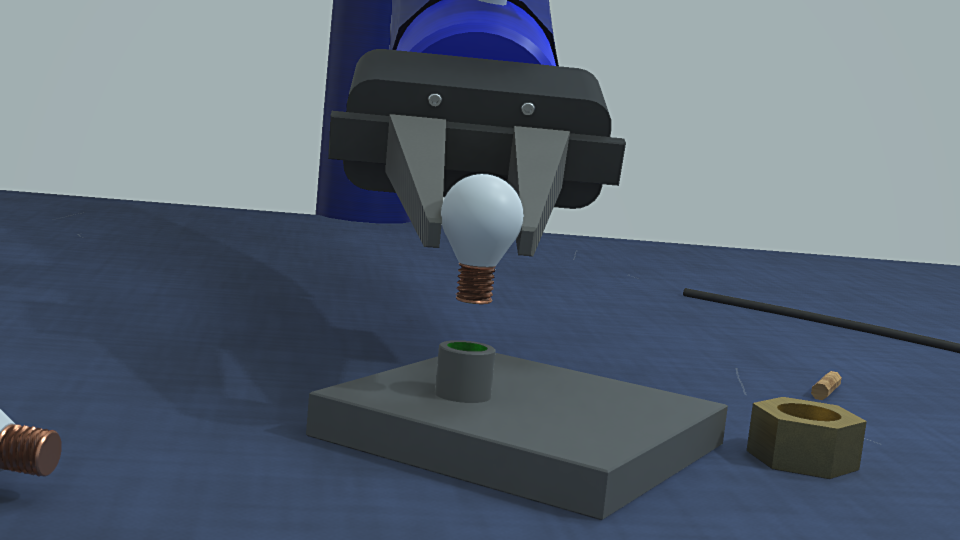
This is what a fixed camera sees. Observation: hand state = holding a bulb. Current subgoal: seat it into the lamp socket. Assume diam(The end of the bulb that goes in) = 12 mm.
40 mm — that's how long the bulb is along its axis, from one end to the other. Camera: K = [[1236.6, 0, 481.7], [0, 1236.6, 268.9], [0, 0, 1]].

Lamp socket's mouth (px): [467, 346]
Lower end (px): [473, 300]
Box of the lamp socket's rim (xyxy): [447, 341, 487, 351]
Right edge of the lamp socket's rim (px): [487, 348]
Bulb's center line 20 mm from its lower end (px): [479, 238]
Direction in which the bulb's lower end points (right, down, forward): [-0.10, 0.98, 0.16]
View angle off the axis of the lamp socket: 77°
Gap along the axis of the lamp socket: 16 mm
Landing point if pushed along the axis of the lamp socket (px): [468, 350]

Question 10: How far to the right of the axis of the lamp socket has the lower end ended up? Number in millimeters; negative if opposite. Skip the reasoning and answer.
1

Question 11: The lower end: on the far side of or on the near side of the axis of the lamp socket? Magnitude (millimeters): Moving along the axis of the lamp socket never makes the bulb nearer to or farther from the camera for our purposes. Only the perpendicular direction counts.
5 mm to the near side
